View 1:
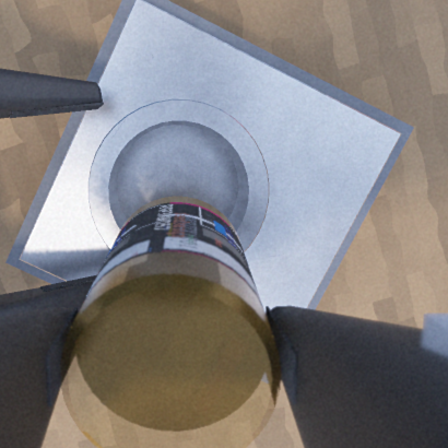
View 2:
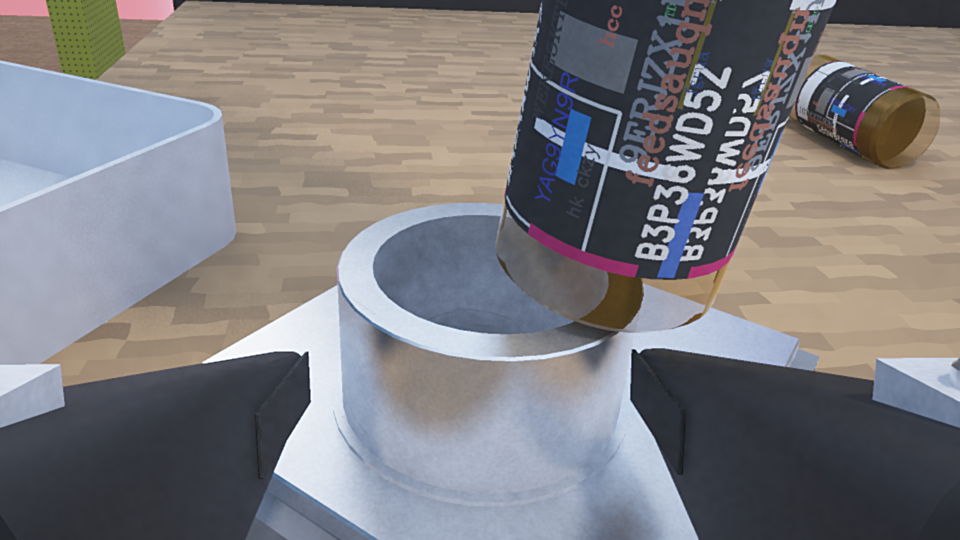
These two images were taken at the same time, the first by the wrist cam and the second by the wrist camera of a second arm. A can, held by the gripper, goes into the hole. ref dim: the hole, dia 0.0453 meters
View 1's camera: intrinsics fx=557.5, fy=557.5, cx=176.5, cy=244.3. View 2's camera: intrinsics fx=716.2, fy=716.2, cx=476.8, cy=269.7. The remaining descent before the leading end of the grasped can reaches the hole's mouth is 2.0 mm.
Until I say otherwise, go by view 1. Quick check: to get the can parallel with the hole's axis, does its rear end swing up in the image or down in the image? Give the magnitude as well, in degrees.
Up, 6 deg
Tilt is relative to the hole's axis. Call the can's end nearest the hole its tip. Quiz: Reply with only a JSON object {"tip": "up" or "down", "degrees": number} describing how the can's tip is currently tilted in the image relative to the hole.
{"tip": "up", "degrees": 6}
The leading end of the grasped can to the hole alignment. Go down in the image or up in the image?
Up
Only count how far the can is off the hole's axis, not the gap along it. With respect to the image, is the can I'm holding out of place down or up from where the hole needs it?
down
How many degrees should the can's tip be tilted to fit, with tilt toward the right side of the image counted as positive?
-2°
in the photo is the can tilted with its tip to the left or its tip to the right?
right
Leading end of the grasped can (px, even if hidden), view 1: (177,258)
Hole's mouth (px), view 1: (178,192)
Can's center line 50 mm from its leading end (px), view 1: (174,317)
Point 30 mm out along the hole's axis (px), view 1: (180,200)
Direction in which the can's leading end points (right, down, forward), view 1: [0.02, -0.26, 0.97]
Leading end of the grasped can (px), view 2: (601,271)
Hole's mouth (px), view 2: (490,266)
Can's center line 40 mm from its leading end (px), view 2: (663,61)
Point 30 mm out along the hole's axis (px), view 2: (502,115)
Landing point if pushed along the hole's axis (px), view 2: (600,280)
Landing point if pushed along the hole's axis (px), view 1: (177,256)
